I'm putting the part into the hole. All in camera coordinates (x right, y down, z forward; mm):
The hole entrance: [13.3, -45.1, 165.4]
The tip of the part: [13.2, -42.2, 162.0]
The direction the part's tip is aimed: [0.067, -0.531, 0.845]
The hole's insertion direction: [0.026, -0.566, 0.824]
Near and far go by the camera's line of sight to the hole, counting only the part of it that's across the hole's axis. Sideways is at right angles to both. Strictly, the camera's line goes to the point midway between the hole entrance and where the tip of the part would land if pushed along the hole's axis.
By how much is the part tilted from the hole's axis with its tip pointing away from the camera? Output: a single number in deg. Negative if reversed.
+2.7
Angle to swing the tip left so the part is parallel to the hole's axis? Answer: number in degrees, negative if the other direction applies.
+2.0
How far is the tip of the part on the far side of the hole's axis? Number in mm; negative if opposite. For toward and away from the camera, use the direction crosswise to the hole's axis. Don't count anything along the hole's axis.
+0.4
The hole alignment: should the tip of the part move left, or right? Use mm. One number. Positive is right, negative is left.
+0.1
